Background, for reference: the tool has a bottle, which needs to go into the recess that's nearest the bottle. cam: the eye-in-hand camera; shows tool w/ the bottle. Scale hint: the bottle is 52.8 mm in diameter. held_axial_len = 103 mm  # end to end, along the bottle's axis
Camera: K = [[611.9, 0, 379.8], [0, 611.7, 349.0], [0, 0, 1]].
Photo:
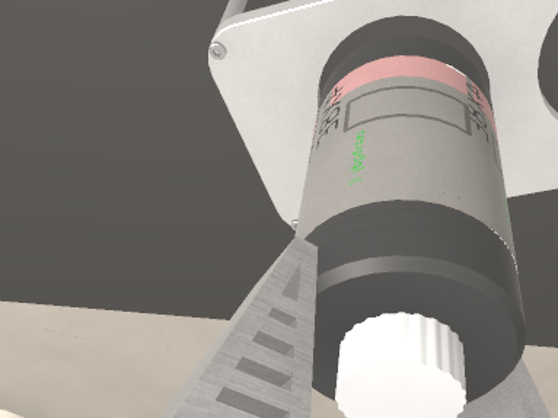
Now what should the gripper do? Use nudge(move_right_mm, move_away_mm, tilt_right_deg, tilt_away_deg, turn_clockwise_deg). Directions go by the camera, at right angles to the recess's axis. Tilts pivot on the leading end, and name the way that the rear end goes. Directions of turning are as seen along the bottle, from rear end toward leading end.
nudge(-0.4, -0.1, 0, 0, 0)
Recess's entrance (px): (403, 106)
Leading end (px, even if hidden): (405, 120)
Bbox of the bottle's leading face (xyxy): [325, 39, 485, 186]
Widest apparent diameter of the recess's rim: 174 px
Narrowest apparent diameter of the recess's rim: 162 px
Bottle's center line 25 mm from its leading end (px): (404, 169)
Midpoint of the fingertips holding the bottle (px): (396, 324)
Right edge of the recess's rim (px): (490, 106)
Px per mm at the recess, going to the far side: 3.0
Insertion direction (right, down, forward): [0.03, -0.78, 0.62]
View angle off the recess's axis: 30°
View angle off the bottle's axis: 31°
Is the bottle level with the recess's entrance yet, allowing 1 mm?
No
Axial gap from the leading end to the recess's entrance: 8 mm
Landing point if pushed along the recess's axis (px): (405, 106)
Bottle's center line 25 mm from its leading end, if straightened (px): (404, 169)
